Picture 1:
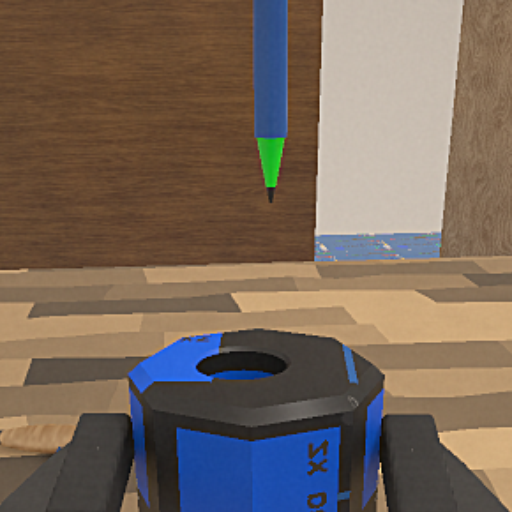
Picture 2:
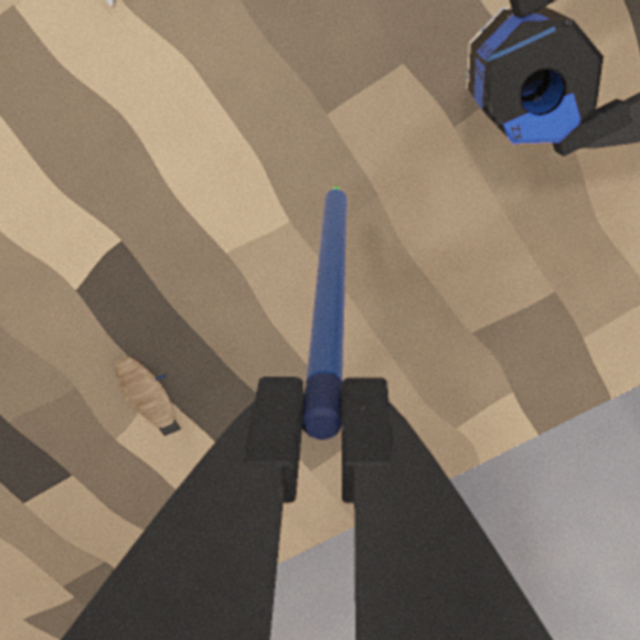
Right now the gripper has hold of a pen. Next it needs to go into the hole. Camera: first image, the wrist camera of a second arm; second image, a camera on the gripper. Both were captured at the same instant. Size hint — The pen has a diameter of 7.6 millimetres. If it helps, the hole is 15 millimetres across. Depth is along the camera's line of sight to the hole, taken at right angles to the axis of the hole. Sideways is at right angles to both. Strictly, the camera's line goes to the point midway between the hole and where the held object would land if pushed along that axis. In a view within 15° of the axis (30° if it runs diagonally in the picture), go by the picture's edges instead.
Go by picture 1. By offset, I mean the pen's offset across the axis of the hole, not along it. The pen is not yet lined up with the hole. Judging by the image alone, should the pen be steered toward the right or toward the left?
Toward the left
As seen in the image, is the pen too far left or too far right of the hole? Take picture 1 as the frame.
Too far right
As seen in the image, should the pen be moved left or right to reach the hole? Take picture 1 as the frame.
Left
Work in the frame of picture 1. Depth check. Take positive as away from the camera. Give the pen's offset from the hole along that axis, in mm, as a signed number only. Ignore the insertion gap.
+75
